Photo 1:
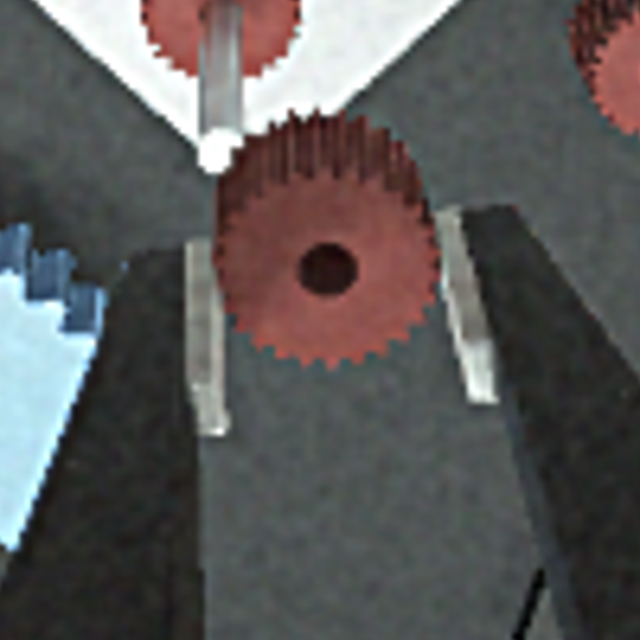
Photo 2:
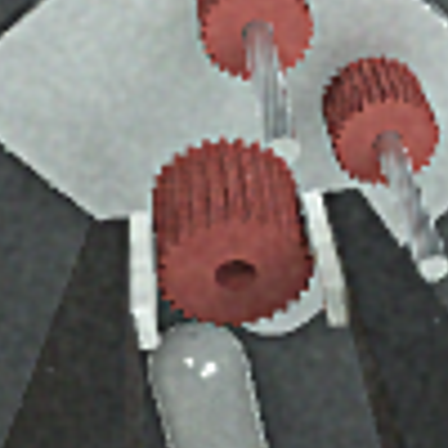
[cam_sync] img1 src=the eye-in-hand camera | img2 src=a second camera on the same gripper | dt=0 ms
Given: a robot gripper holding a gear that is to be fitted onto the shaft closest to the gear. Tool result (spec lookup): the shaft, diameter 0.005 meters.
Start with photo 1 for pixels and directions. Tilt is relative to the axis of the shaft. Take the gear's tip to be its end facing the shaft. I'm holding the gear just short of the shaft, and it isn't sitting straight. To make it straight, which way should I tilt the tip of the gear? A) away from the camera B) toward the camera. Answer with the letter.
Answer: B
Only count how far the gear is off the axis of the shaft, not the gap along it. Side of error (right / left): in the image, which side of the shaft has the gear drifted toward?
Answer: Right
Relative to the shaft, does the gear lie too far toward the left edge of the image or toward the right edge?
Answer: It lies too far toward the right edge.
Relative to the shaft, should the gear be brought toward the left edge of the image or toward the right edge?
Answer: It should be brought toward the left edge.
